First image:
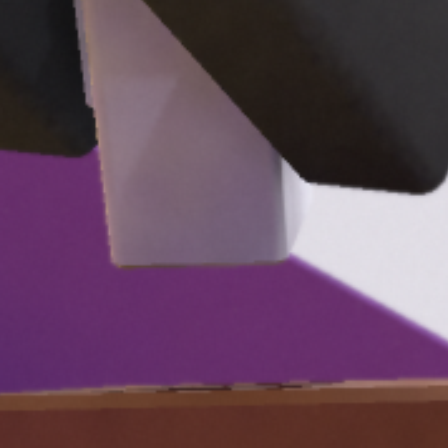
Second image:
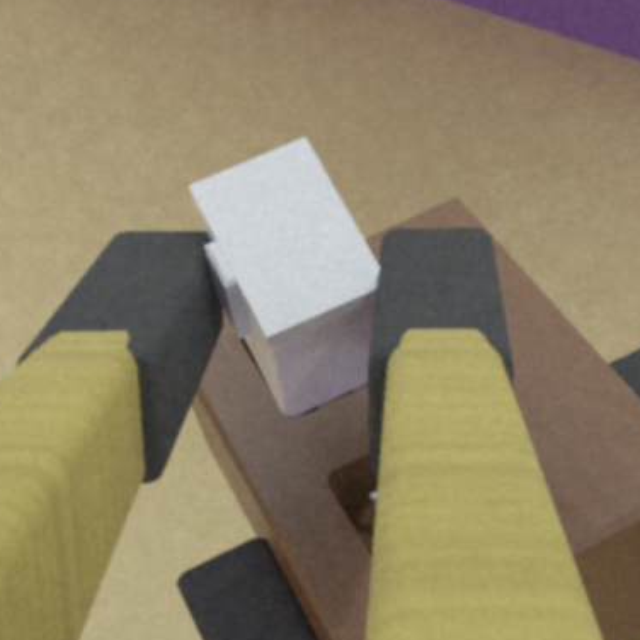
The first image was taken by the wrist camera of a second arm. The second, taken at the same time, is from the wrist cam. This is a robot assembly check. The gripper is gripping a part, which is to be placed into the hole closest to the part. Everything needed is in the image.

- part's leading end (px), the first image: (217,232)
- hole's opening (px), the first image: (259,384)
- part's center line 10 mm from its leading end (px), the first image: (202,75)
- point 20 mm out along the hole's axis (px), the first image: (248,84)
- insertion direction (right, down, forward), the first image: [0.02, 0.99, 0.13]
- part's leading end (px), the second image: (303,334)
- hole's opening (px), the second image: (309,352)
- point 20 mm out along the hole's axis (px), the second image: (266,211)
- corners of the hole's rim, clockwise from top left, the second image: (233,330), (326,287), (389,375), (289,422)
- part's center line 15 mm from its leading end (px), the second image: (290,256)
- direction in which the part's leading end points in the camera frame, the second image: [0.05, 0.48, 0.88]
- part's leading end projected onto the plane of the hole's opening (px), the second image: (324,399)
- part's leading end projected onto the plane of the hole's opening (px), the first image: (223,386)

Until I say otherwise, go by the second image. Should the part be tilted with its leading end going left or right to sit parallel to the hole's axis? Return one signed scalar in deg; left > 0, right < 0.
-3

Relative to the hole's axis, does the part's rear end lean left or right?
right

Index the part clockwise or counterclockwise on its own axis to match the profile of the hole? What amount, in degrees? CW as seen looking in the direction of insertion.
counterclockwise, 1 deg

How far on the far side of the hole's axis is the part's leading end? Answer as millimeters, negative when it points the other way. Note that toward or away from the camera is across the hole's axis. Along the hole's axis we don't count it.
-7.4

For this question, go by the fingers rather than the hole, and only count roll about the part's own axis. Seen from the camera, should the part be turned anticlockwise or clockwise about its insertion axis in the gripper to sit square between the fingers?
Clockwise

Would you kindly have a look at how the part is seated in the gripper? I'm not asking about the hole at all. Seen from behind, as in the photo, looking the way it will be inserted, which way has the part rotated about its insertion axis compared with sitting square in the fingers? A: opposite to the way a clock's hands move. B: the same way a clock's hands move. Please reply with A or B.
A

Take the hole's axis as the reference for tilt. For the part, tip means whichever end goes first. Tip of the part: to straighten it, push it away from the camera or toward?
Toward
